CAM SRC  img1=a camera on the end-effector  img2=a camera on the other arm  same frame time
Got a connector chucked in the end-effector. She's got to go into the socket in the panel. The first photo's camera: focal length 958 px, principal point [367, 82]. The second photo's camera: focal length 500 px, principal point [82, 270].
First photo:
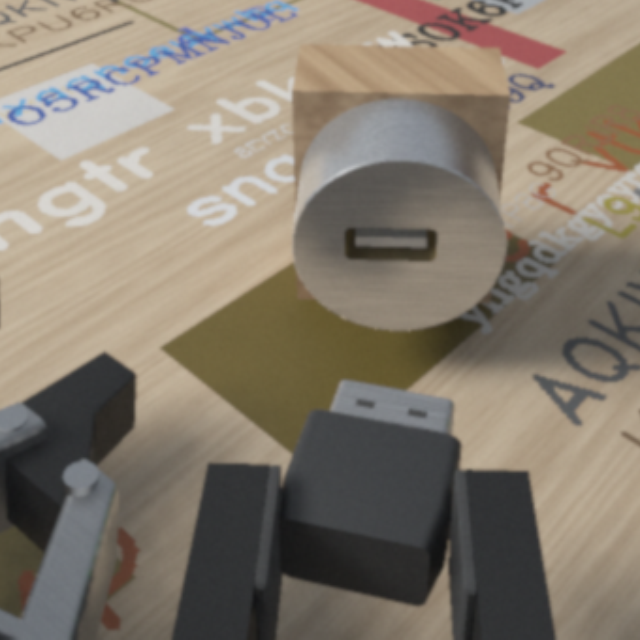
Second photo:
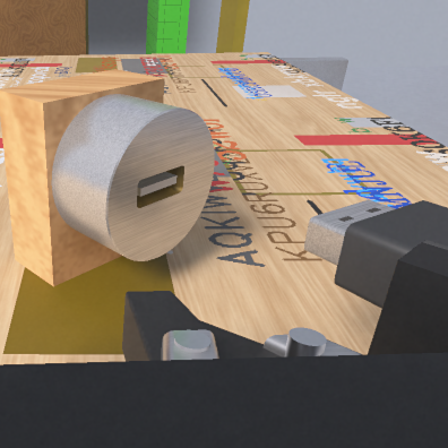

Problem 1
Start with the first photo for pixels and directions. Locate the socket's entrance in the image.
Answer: [390, 244]
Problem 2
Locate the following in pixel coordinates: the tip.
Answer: [396, 406]
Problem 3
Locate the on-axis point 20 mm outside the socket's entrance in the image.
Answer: [391, 315]
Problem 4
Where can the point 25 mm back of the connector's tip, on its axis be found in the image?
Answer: [356, 548]
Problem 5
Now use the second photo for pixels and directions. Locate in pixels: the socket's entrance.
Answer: [161, 186]
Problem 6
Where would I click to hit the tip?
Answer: [336, 224]
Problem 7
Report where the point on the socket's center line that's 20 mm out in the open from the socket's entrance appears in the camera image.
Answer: [223, 210]
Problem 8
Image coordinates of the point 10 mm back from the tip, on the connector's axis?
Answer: [383, 243]
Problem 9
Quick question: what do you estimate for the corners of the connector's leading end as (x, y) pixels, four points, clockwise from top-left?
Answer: [308, 216], [370, 198], [362, 231], [302, 251]
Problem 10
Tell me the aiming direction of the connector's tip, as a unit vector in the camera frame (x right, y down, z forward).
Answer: [-0.46, -0.42, 0.78]
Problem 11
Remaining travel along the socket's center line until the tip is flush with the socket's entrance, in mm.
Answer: 46.2 mm
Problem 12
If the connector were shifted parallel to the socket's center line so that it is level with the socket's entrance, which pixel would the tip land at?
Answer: [164, 165]
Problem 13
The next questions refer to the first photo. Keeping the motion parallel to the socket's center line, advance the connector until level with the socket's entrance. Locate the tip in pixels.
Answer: [394, 220]
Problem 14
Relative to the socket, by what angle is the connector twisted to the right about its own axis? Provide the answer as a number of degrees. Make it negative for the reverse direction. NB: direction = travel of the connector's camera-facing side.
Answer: 0
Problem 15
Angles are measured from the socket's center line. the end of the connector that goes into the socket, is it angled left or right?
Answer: right
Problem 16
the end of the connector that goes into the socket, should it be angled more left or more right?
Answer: left
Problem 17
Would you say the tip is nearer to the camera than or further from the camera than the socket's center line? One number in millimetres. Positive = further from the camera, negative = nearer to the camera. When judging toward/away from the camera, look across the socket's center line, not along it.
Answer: -5.7
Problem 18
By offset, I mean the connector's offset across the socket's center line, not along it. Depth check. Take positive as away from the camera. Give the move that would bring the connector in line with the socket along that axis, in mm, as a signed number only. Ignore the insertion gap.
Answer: +5.7
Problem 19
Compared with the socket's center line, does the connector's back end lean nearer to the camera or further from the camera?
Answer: Nearer
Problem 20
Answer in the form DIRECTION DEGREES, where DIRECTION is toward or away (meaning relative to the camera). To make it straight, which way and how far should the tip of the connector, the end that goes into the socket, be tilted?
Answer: toward 3
